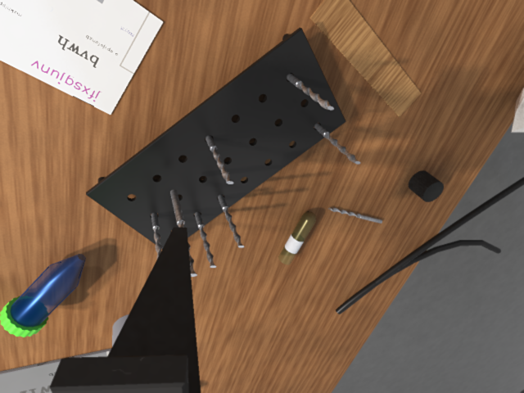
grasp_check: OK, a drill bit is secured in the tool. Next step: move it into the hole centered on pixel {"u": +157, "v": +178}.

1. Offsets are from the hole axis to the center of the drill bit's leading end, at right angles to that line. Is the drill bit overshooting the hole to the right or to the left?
right
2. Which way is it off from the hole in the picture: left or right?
Right
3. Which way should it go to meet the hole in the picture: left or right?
Left
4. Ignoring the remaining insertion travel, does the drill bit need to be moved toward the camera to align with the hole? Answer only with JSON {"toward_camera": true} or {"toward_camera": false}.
{"toward_camera": true}
